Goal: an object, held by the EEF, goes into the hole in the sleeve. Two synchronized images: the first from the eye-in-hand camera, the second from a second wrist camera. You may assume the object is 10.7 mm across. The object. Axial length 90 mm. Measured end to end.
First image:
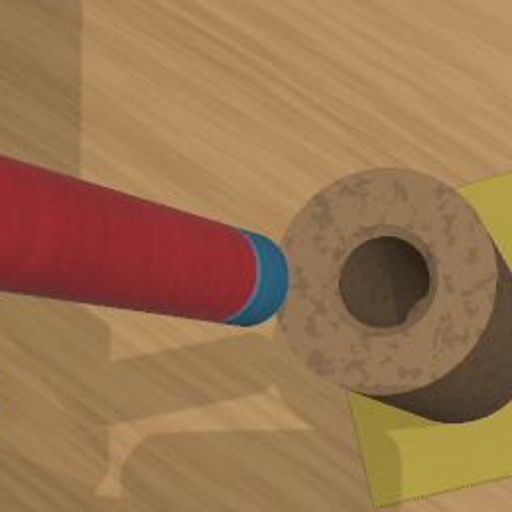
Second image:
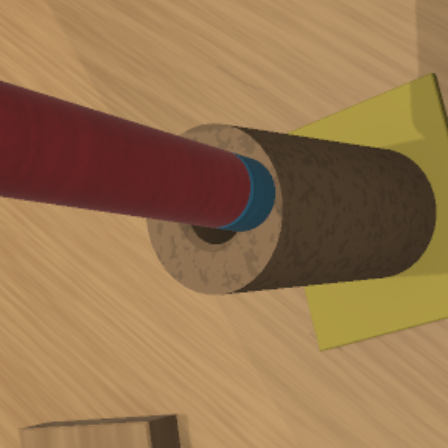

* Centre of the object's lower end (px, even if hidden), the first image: (250, 280)
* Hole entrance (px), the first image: (381, 280)
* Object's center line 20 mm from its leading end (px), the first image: (159, 260)
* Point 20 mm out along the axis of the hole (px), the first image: (341, 246)
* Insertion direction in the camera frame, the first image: [0.25, 0.07, 0.97]
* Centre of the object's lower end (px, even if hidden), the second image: (244, 195)
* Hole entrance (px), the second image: (211, 209)
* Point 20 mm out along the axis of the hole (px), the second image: (126, 207)
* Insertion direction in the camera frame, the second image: [0.52, -0.07, 0.85]
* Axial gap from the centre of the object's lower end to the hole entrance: 9 mm
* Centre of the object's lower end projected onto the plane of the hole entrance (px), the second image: (280, 196)
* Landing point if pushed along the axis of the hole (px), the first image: (274, 294)
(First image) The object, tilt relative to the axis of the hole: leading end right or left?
Right
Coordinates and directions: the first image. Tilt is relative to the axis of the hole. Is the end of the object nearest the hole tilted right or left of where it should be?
right
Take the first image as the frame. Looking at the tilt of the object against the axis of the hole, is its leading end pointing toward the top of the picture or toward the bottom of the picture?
Up
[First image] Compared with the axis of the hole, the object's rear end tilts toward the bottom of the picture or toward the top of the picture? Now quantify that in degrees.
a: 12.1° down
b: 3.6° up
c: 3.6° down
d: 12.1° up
c
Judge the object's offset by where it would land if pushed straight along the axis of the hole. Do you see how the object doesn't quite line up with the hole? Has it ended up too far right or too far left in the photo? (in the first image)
It's ended up too far left.
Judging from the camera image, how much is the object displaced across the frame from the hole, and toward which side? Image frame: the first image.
13 mm toward the left
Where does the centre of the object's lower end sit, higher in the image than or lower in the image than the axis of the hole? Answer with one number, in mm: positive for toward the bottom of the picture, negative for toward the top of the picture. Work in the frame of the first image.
1
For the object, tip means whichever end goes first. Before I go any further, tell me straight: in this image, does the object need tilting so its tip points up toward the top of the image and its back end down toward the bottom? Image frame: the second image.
Yes
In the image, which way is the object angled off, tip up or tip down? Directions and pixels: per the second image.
Tip down
